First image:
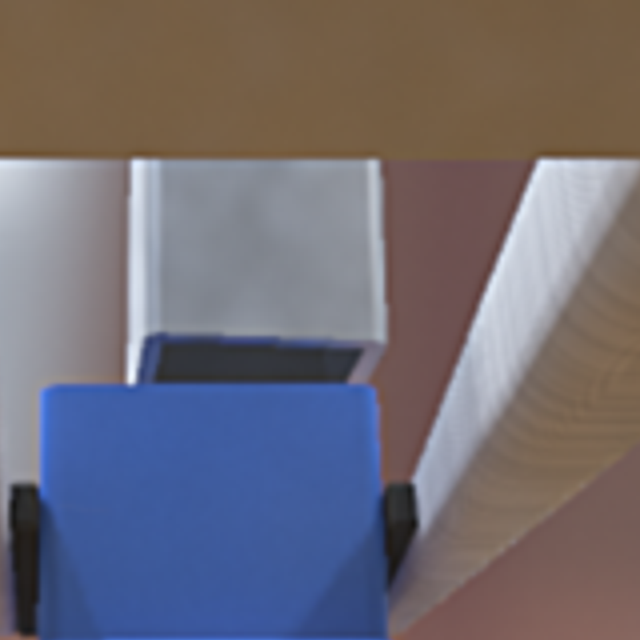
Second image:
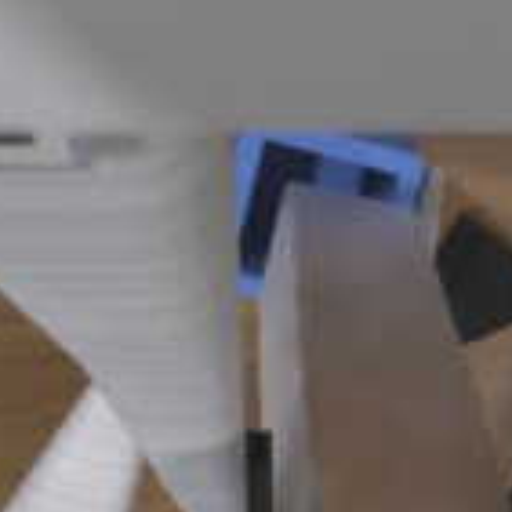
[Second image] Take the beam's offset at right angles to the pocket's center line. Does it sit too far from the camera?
Yes.
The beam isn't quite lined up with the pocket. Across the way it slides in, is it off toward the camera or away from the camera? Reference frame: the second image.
away
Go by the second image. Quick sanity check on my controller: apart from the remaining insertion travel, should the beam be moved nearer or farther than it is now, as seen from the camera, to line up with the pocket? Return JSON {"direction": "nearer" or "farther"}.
{"direction": "nearer"}
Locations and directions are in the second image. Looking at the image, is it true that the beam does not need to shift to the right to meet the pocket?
Yes
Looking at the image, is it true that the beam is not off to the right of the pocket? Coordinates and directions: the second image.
No
